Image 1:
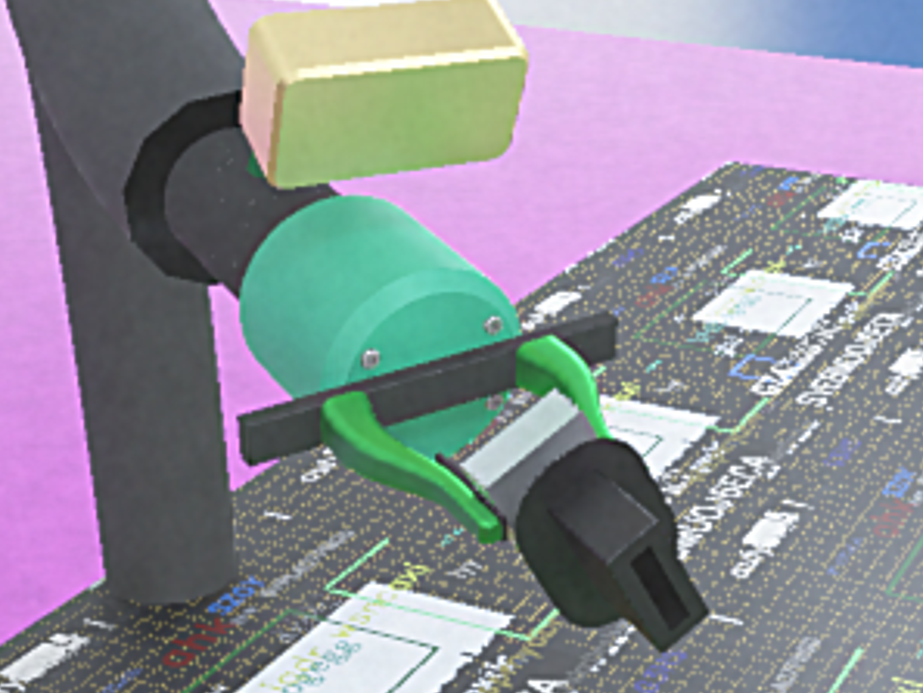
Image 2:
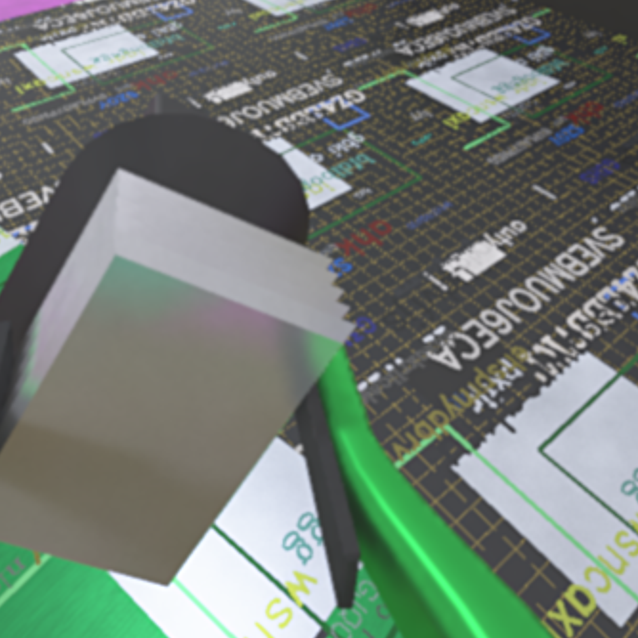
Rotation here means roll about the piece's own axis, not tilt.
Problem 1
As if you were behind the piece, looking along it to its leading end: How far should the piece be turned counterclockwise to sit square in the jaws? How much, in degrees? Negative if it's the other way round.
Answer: 27
